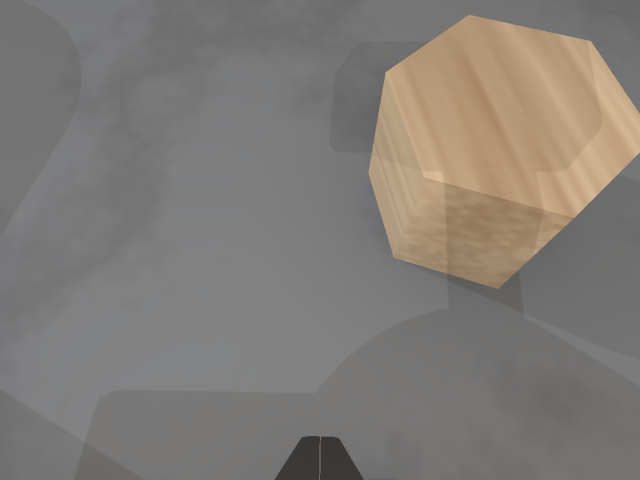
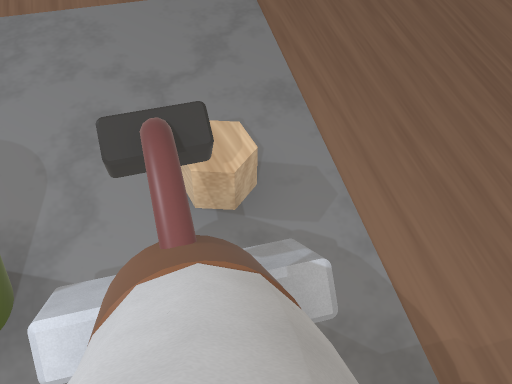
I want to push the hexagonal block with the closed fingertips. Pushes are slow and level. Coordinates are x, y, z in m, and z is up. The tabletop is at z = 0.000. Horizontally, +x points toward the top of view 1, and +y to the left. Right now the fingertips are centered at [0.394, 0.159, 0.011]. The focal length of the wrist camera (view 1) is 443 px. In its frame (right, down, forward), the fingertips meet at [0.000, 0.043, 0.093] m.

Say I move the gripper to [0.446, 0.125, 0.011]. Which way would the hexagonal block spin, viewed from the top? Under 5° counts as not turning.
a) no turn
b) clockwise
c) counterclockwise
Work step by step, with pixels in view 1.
The push goes from [320, 443] to [449, 224].
In view 1, it goes mostly up.
The center of mass is at [484, 158]. Projected to the push's height, it's at [472, 178].
The push's line passes through the center of mass.
Pushing up, through the center of mass, slides it with almost no turn.
Answer: a

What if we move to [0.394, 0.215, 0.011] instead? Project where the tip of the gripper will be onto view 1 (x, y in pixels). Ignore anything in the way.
[53, 443]

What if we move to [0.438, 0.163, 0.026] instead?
[303, 222]
